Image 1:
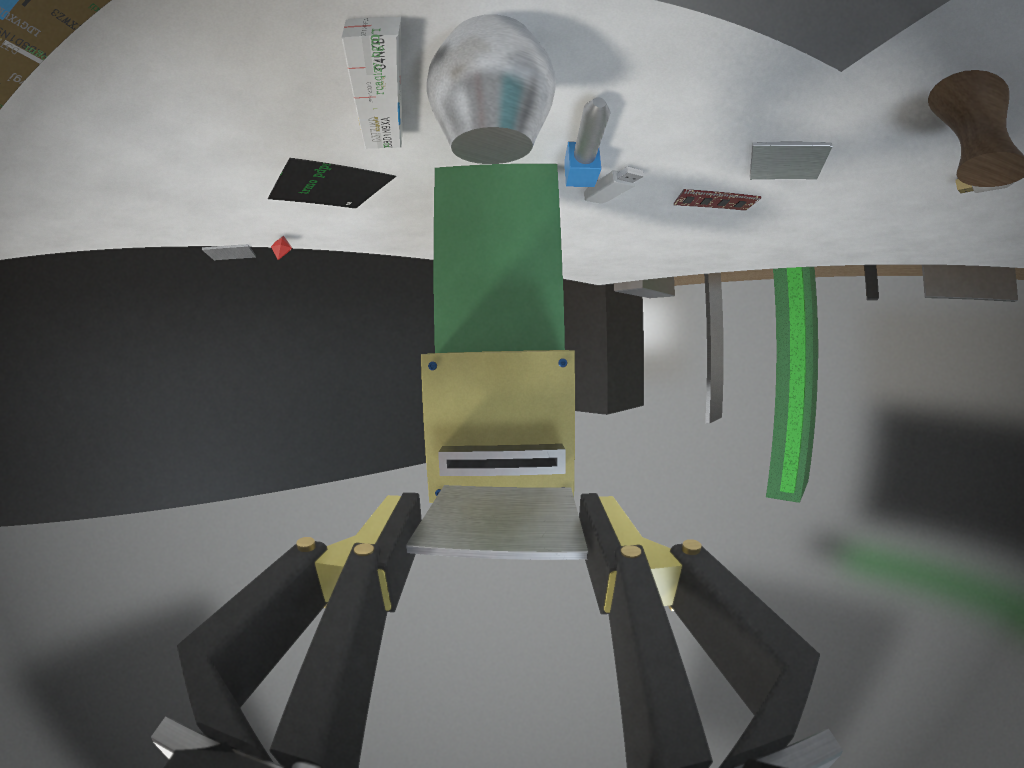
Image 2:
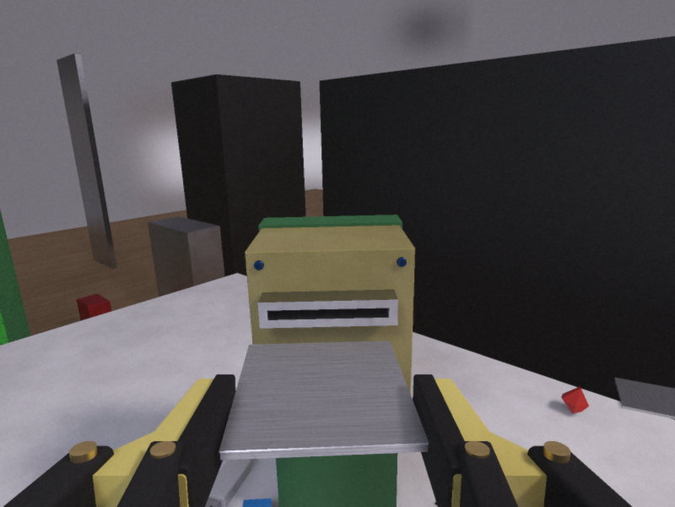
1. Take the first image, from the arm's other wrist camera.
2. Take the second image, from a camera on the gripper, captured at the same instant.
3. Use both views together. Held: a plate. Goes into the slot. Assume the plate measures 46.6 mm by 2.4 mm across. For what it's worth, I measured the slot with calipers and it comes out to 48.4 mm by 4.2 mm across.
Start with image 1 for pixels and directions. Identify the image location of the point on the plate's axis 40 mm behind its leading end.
[498, 539]
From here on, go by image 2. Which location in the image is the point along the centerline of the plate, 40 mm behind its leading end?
[324, 424]
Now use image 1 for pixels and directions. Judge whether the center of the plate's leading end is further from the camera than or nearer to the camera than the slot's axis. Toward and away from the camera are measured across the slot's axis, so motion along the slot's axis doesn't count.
Further
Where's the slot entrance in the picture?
[501, 463]
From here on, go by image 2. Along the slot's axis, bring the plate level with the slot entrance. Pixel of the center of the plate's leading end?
[322, 310]
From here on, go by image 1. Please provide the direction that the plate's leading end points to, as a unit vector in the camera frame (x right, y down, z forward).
[0.06, -0.09, 0.99]
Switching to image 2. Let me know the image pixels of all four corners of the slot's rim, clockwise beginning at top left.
[267, 310], [389, 307], [389, 317], [267, 320]
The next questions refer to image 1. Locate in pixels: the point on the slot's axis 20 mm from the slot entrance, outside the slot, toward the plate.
[501, 477]
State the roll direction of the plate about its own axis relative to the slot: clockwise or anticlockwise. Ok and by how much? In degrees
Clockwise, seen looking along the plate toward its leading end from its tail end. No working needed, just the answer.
Clockwise, 1°
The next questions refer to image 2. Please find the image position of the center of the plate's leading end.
[320, 345]
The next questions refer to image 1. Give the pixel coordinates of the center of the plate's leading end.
[507, 489]
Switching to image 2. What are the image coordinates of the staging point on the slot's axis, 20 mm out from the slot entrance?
[327, 337]
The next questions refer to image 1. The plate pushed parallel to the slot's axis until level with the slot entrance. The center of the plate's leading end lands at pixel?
[507, 467]
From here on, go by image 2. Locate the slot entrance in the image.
[328, 314]
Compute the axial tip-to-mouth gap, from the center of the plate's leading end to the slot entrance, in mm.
29.0 mm
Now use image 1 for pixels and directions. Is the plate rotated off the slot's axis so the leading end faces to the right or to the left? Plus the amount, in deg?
Right, 3°
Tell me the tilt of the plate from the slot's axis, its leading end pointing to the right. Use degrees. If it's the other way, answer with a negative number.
3
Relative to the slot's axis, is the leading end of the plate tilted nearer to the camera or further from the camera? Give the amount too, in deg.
0°
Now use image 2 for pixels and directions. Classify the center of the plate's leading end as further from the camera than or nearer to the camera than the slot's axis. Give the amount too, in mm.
Nearer, 1.6 mm
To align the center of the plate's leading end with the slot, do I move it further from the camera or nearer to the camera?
Further
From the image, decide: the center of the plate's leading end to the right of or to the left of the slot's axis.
Left
